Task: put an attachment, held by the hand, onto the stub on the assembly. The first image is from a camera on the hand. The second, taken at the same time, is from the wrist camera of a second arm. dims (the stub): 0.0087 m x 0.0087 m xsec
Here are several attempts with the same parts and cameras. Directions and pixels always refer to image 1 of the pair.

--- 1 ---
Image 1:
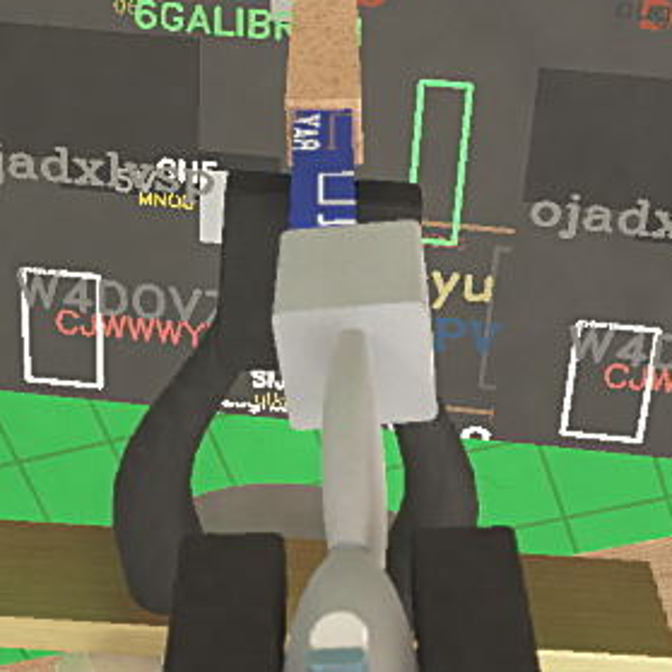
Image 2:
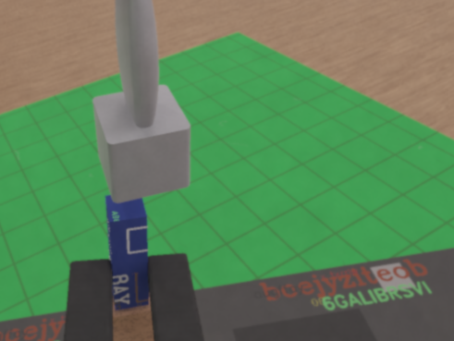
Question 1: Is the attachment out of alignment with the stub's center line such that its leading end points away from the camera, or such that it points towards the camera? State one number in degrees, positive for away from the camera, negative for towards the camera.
-2.5
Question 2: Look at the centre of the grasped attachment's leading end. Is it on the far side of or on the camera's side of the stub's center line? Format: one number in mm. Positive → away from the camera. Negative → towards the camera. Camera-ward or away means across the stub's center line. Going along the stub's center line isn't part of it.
-0.7
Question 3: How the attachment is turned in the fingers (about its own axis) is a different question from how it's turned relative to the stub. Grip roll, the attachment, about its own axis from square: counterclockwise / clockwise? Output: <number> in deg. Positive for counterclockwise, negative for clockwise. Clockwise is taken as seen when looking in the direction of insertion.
5.4
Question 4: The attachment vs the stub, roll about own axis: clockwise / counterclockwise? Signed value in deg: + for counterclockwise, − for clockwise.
5.3
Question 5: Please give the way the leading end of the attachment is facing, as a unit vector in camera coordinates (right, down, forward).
[0.02, -0.43, 0.90]

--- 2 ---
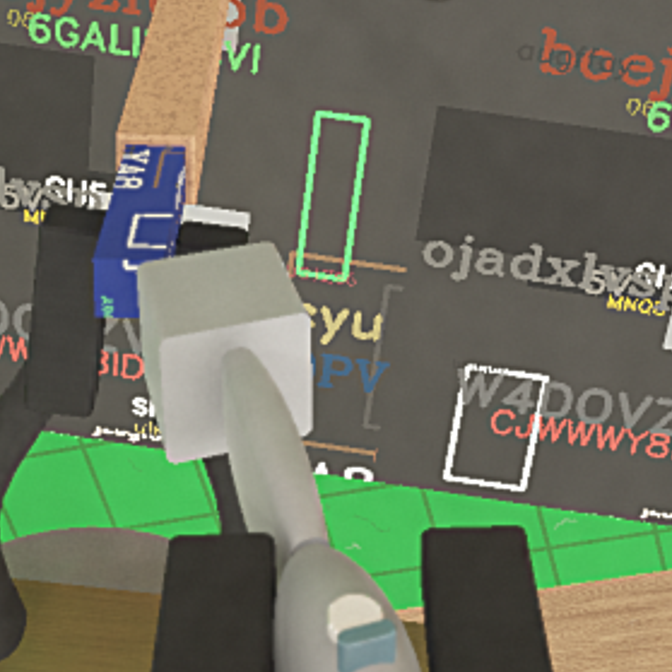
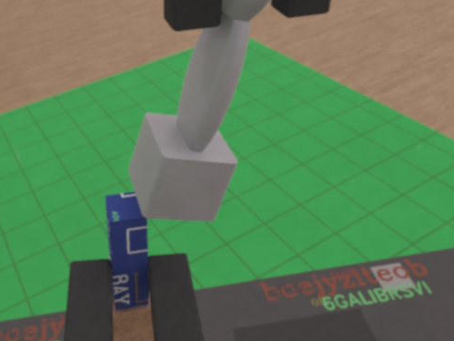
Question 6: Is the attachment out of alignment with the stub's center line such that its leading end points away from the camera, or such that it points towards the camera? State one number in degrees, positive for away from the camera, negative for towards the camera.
3.7
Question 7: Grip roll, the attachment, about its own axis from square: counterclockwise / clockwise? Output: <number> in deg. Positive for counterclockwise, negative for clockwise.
-1.1
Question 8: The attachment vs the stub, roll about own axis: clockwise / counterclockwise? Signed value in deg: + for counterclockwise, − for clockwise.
2.7
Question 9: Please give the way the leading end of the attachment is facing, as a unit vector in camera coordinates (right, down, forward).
[-0.30, -0.36, 0.89]

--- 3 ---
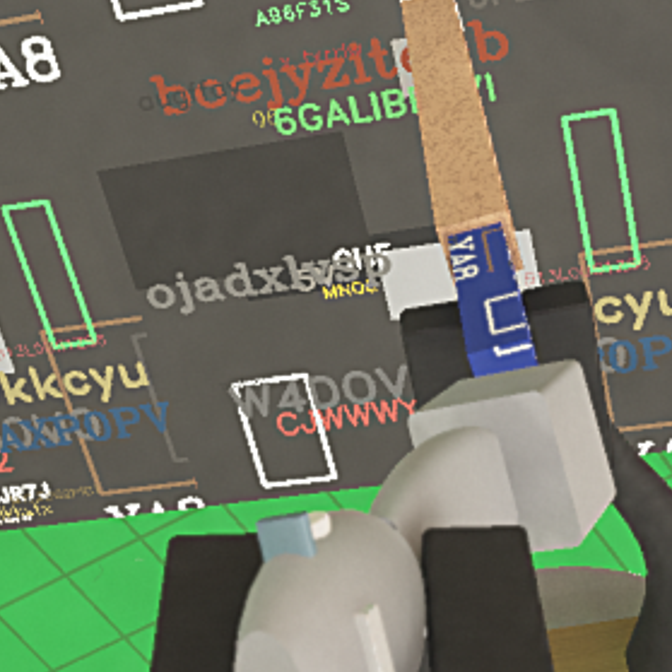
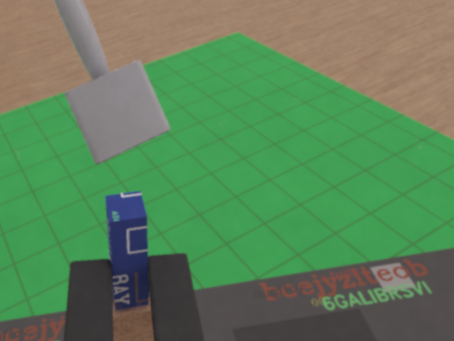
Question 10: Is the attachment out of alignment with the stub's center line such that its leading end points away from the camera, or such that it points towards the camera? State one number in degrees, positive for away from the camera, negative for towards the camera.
28.2
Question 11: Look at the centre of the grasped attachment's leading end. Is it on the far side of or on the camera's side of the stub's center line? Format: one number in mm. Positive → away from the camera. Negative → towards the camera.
-2.2
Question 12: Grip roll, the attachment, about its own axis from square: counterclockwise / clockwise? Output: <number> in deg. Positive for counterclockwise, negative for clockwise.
14.4
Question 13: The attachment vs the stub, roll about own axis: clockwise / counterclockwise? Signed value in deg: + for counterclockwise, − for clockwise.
4.1
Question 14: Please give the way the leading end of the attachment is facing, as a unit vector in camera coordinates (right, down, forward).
[0.42, 0.01, 0.91]

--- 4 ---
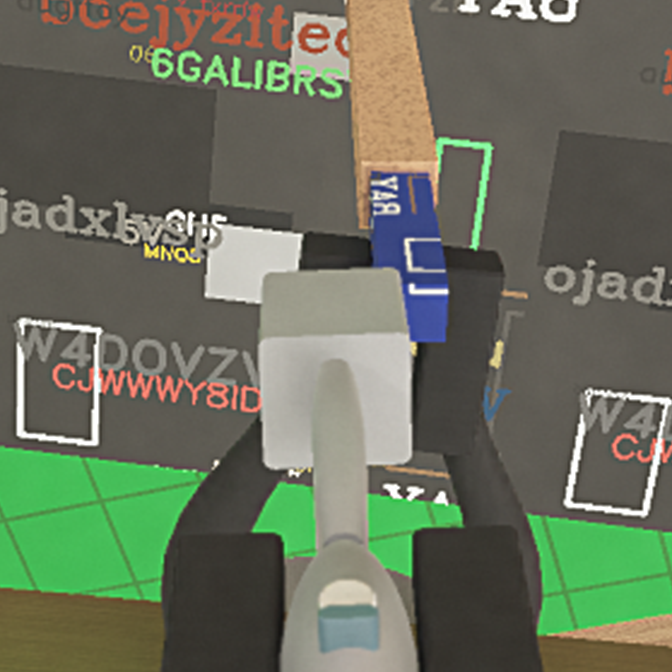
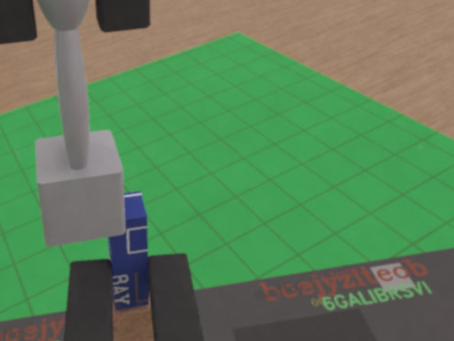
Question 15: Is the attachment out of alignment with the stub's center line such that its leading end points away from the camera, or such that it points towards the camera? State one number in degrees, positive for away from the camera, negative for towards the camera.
4.6
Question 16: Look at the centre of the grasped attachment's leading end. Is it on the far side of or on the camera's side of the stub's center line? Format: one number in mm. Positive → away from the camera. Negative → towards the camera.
1.1
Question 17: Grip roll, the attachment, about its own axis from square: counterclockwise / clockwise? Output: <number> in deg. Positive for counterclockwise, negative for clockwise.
0.1
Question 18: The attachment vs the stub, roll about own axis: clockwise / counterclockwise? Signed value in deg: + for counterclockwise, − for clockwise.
2.4
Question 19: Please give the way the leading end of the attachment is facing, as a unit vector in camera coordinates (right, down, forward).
[-0.03, -0.28, 0.96]

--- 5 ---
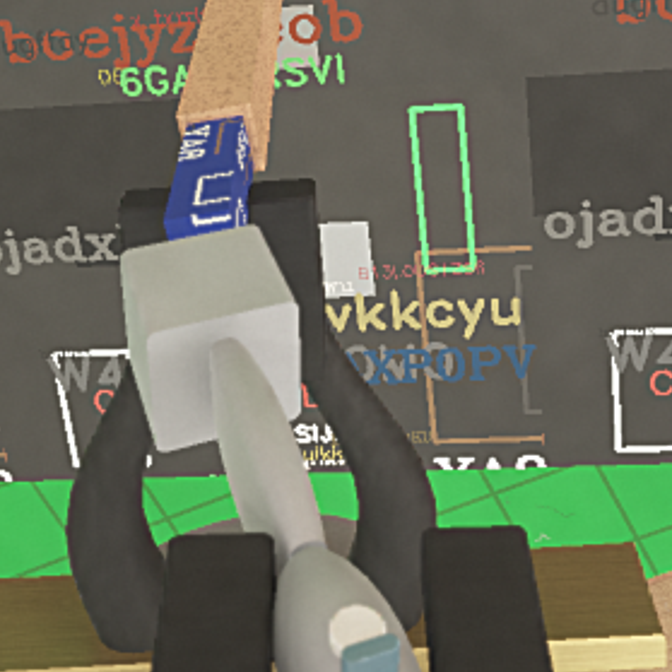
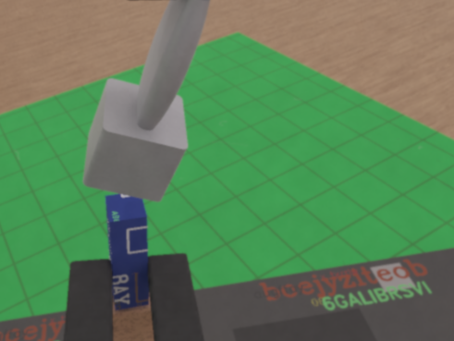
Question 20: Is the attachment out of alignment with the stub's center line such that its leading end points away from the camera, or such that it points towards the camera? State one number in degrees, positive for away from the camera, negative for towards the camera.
-2.1
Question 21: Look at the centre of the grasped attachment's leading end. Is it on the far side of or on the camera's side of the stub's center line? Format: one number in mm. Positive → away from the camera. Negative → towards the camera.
0.1
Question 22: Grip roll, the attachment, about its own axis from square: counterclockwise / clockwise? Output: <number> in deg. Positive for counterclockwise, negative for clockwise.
-1.0
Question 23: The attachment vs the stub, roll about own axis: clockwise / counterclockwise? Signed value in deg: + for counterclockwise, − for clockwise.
-8.9
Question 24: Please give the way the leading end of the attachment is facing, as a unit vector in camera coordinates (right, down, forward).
[-0.33, -0.41, 0.85]

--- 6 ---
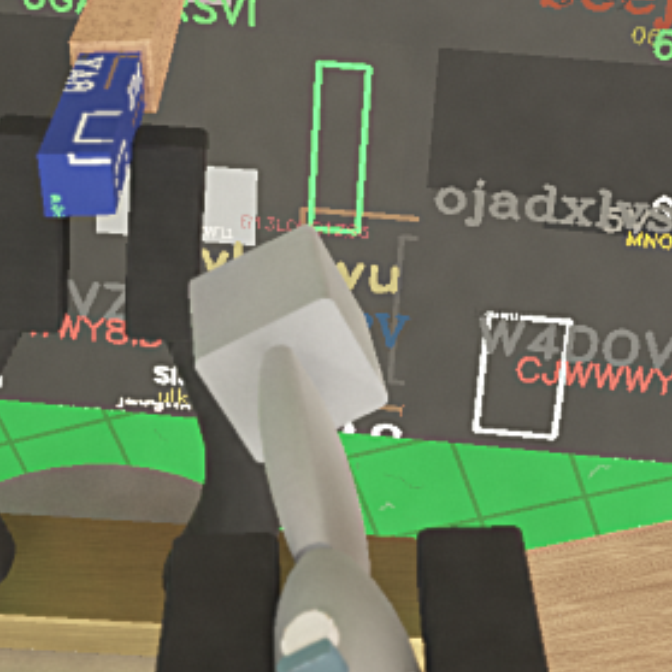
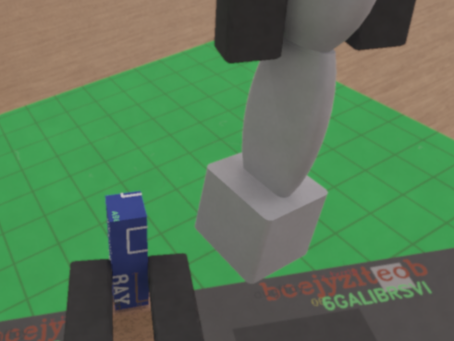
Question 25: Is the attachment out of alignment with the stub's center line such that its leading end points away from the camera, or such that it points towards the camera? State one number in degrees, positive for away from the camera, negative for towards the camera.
1.8
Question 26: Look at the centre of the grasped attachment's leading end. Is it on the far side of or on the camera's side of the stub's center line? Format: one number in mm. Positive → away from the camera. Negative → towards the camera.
11.0
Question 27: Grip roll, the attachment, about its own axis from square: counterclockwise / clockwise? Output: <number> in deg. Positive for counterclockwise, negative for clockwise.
23.7
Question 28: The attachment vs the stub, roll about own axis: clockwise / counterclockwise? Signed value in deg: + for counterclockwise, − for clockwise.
23.7
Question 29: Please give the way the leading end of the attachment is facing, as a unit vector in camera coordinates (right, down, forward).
[-0.16, -0.37, 0.92]
